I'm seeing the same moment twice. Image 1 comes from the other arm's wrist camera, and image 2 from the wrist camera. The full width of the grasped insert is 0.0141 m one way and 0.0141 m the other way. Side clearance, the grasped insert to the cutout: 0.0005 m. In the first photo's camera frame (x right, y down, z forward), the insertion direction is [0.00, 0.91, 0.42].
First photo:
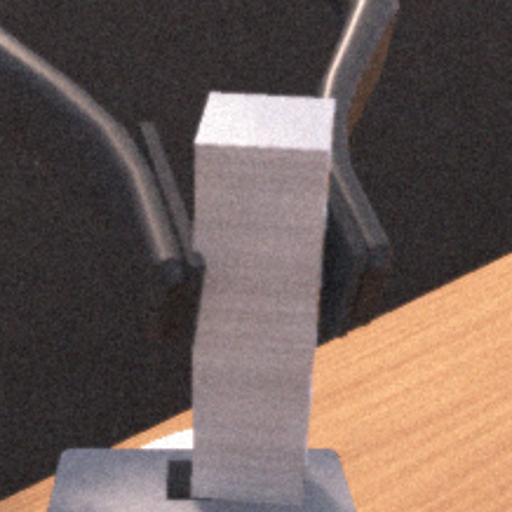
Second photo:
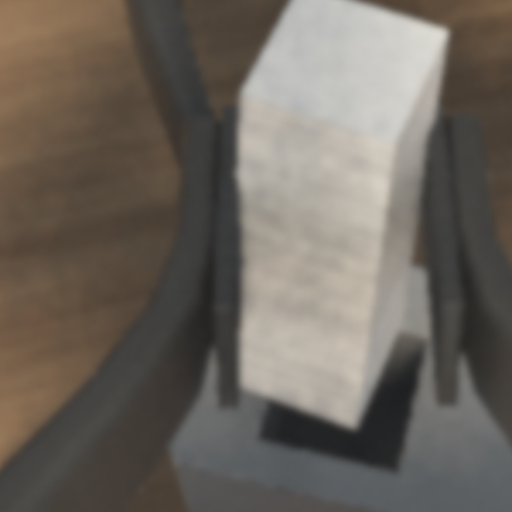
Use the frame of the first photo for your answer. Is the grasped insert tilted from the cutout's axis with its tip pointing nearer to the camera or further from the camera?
Further
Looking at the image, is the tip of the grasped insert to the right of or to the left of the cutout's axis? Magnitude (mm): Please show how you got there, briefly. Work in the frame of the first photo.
Tip at [251, 468], cutout at [223, 478]
Gap along the axis ≈ 2.3 mm
Pushed straight in, it lands at [251, 485]
Its miss has a component of 27.6 px to the right
Scale that way ≈ 7.47 px/mm
Offset = 27.6 / 7.47 = 3.7 mm
Answer: Right, 3.7 mm
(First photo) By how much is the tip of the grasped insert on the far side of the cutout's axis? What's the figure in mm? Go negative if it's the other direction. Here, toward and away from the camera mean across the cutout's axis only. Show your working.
The first photo: tip at [251, 468], cutout at [223, 478]
The second photo: tip at [316, 352], cutout at [344, 387]
Let g be the gap along the axis, d the offset away from the first photo's camera, and s the offset to the right in the first photo
s ≈ 3.7 mm
In the first photo it looks 1.4 mm out along the axis: 0.93 g + 0.36 d = 1.4
In the second photo it looks 3.6 mm out along the axis: 0.28 g - 0.93 d + 0.25 s = 3.6
Solving: g = 2.3 mm, d = -2.2 mm
Answer: -2.2
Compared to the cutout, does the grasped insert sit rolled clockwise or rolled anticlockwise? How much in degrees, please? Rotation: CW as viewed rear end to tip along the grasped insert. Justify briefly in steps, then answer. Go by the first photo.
Across its tip, its midline runs from [198, 464] to [305, 473]
Matched to the cutout, that would run from [198, 468] to [304, 468]
So it's rolled about 8° clockwise
Answer: Clockwise, 8 deg
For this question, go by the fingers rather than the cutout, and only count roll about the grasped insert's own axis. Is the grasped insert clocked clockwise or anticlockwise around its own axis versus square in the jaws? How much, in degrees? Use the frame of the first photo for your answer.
Clockwise, 22 deg
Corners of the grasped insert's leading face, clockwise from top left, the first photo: [204, 434], [308, 442], [301, 505], [191, 496]
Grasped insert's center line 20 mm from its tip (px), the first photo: [257, 337]
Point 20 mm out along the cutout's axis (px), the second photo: [345, 329]
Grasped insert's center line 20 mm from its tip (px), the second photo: [327, 243]
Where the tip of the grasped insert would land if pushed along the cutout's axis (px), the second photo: [316, 359]
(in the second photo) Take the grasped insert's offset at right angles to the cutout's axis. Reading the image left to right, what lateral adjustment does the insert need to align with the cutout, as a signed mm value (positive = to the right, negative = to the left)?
+2.9 mm
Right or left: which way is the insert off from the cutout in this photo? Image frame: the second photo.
It's off to the left.
